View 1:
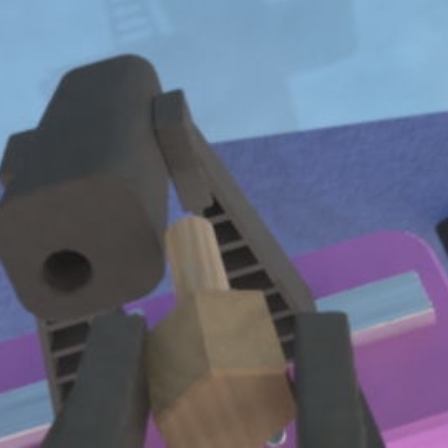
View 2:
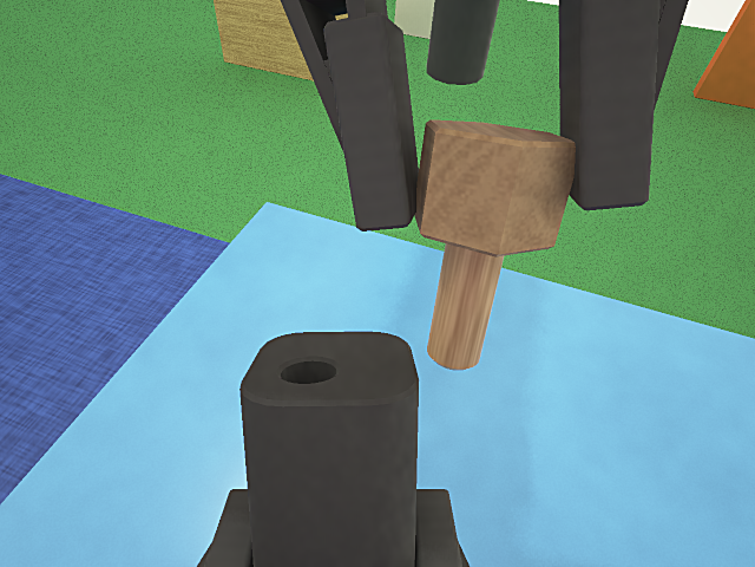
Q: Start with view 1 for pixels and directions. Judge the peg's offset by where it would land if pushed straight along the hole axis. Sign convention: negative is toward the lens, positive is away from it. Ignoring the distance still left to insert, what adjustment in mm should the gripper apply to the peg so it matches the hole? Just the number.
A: 9.8
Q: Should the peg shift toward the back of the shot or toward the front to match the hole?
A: Toward the back
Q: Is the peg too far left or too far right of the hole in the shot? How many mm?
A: Right, 17.9 mm
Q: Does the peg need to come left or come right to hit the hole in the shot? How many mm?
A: Left, 17.9 mm
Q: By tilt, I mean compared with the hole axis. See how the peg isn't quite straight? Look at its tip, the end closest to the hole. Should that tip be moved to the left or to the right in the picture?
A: Right
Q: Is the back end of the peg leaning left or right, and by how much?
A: Right, 10°
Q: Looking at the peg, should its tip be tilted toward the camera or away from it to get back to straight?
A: away
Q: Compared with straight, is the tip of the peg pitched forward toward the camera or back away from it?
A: The tip is pitched forward toward the camera.
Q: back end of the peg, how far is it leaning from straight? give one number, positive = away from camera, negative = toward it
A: +8°
